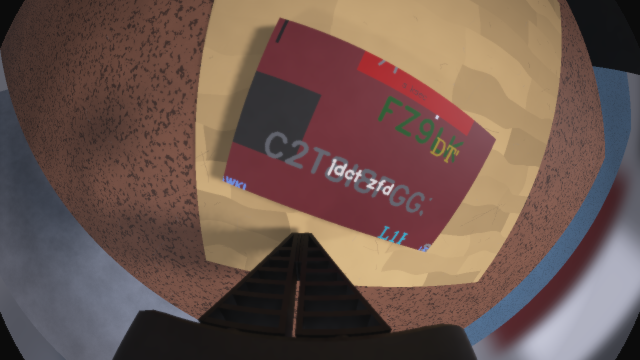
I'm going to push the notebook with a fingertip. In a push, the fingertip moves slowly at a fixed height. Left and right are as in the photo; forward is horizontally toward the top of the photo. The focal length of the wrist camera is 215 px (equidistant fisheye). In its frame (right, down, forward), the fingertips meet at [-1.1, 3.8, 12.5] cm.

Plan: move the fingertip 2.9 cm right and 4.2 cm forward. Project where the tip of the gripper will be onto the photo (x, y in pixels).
[356, 177]

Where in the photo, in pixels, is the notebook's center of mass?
[372, 152]

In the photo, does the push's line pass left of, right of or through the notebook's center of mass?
Through it

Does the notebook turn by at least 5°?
No

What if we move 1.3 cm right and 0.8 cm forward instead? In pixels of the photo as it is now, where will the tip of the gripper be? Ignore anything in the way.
[323, 232]
